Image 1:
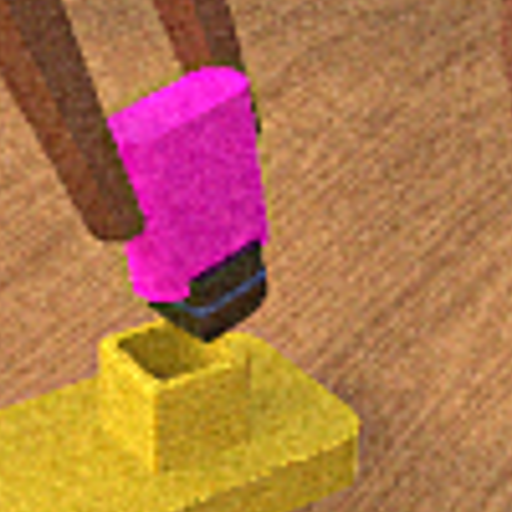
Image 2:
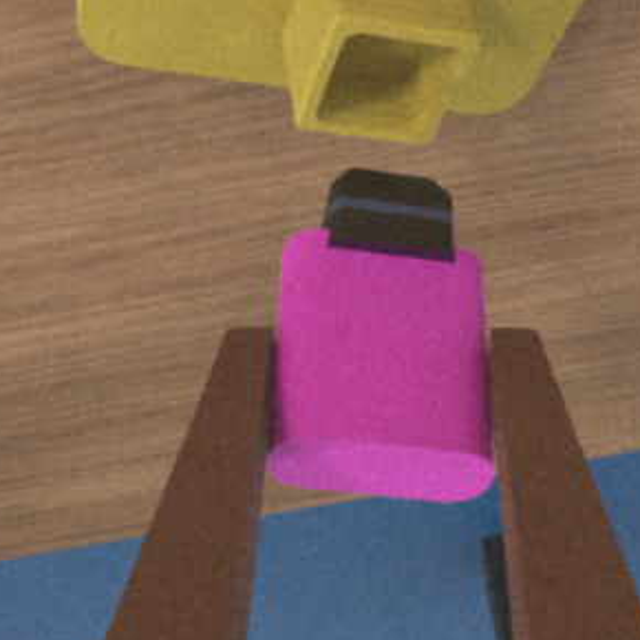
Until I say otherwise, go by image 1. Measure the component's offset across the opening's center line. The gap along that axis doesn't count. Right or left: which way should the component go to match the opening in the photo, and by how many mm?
Left, 7 mm
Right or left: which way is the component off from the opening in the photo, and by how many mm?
Right, 7 mm
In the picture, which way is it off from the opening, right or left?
right
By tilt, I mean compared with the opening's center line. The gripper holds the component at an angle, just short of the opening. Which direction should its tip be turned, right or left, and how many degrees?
Left, 8 degrees
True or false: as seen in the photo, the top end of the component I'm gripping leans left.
True
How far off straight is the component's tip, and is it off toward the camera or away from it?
5°, away from the camera
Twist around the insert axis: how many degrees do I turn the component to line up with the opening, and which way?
8°, clockwise
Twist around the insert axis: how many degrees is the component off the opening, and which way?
8°, counterclockwise
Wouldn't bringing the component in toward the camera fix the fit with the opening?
No
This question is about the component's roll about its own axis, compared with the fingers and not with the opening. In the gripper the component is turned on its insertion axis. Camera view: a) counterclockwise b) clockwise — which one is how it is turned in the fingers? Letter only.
b
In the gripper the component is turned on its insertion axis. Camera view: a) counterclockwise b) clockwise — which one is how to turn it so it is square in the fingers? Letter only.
a
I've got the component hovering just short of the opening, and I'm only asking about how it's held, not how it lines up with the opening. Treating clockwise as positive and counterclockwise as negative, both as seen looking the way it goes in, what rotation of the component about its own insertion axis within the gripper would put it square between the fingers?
-11°
